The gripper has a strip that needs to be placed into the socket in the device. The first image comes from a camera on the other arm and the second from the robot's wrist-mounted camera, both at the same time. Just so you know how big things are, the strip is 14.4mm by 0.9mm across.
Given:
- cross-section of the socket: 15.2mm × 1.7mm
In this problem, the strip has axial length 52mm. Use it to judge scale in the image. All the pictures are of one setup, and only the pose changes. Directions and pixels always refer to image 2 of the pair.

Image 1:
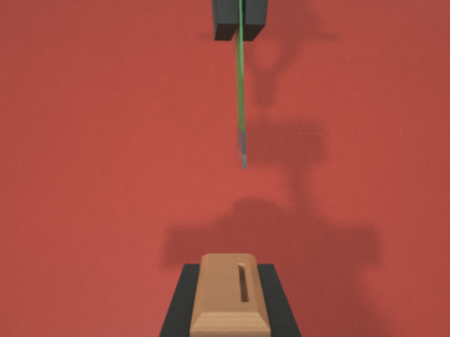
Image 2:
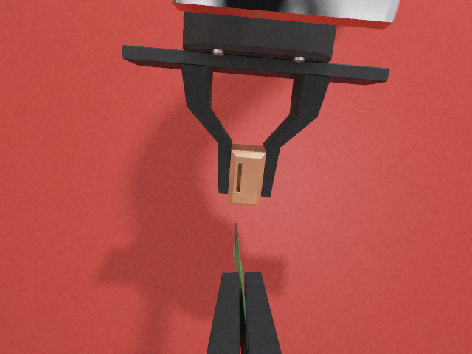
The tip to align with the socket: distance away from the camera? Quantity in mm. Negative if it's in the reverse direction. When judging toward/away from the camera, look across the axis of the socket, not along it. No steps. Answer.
-16.5
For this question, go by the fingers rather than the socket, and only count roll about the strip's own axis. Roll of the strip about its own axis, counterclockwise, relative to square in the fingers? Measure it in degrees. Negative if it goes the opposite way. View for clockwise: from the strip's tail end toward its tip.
-3

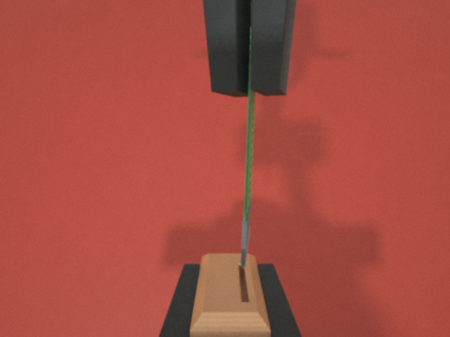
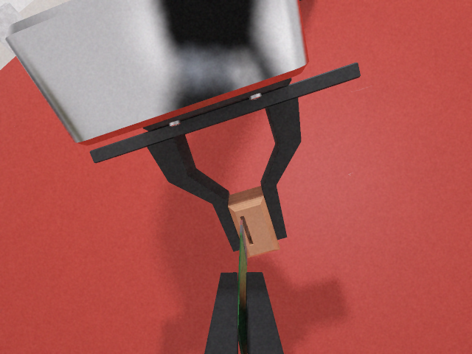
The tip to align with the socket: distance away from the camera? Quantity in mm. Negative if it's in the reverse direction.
4.4
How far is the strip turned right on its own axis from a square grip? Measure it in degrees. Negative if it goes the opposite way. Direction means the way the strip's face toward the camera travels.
-8

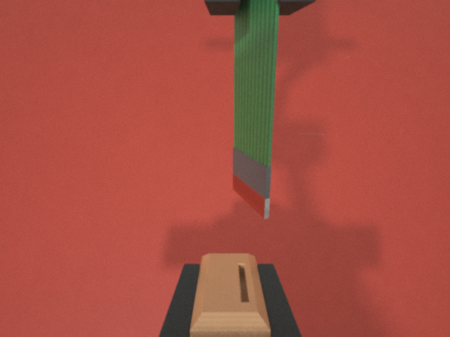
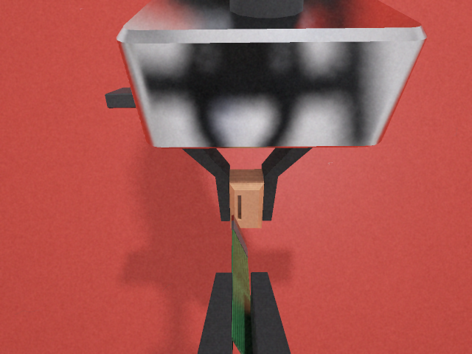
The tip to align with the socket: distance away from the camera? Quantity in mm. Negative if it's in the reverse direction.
8.1
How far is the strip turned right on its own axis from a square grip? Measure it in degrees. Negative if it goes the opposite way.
-22

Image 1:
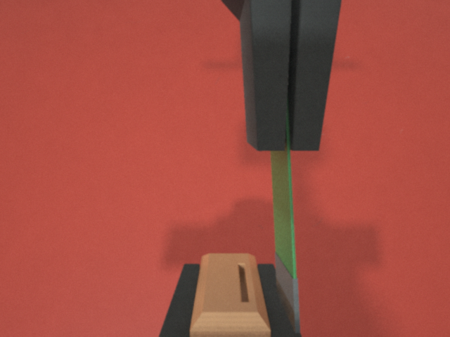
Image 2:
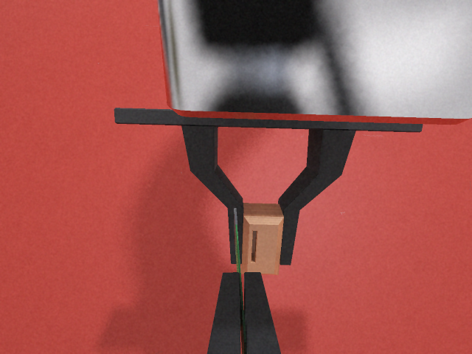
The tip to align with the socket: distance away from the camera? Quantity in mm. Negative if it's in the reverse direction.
12.8
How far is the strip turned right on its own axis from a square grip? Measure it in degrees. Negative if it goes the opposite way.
0

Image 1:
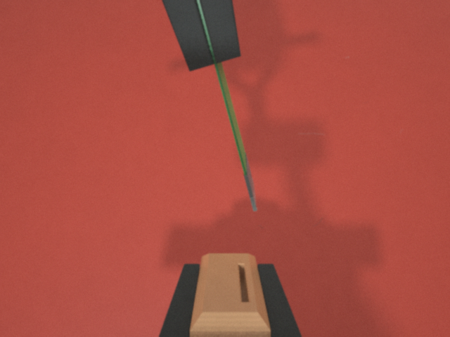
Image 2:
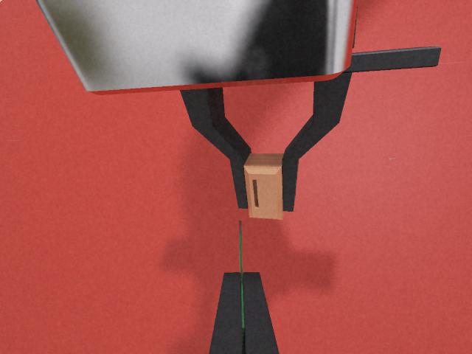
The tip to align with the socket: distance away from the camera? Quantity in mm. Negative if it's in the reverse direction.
-8.0
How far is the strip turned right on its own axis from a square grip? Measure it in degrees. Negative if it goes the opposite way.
0

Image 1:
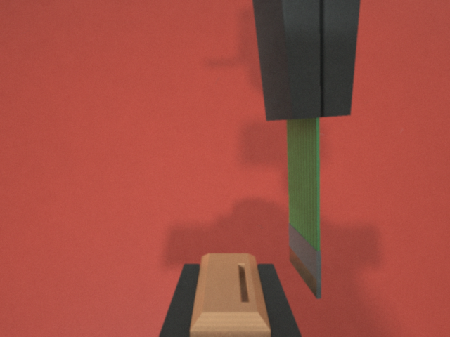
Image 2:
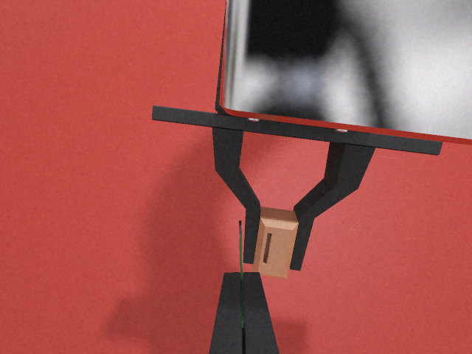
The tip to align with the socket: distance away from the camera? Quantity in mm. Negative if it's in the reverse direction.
9.7
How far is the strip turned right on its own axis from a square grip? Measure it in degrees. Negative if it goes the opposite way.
0
